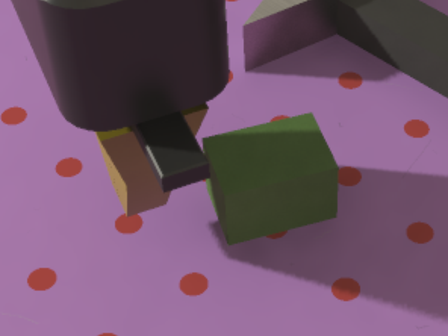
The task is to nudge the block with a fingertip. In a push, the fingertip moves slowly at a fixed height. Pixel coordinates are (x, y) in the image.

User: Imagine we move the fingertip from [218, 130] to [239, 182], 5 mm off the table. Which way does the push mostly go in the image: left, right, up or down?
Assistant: down

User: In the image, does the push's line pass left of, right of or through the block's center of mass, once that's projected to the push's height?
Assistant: Left of it

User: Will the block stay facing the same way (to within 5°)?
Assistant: No
